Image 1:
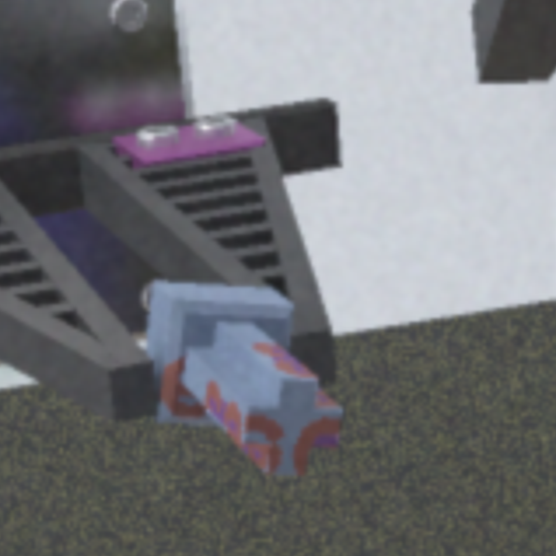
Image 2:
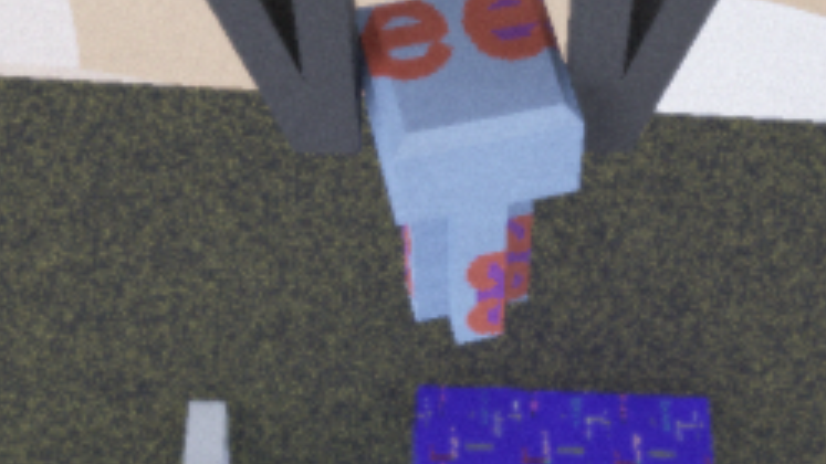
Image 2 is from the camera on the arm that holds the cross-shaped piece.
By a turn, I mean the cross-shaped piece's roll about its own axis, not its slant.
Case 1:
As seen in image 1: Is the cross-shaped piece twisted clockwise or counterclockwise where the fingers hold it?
Clockwise
